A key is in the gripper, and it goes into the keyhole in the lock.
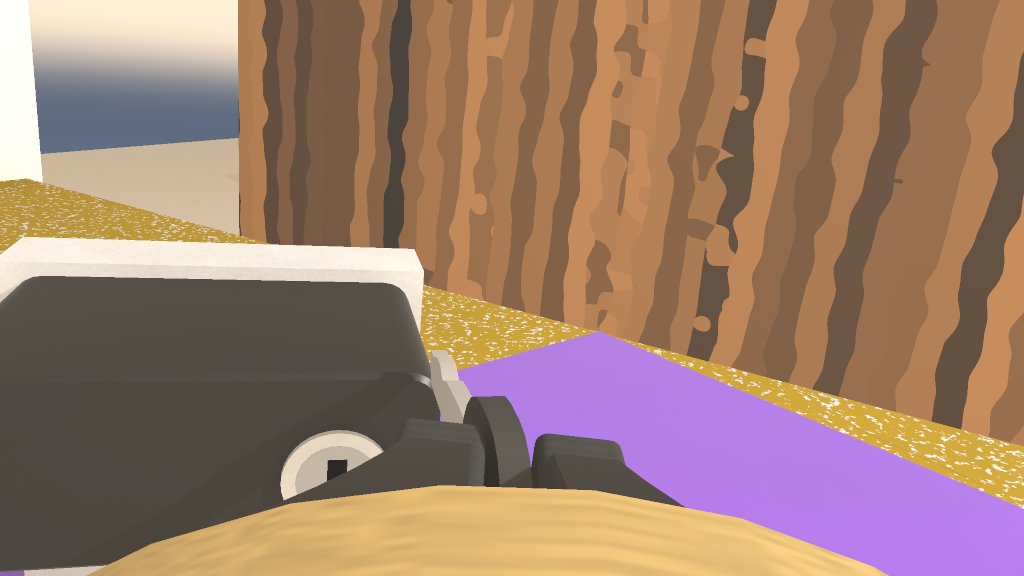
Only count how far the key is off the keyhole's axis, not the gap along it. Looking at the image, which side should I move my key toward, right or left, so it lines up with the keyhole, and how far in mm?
Left, 20.4 mm
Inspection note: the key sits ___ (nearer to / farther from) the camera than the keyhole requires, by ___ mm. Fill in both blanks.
Nearer to, 19.4 mm
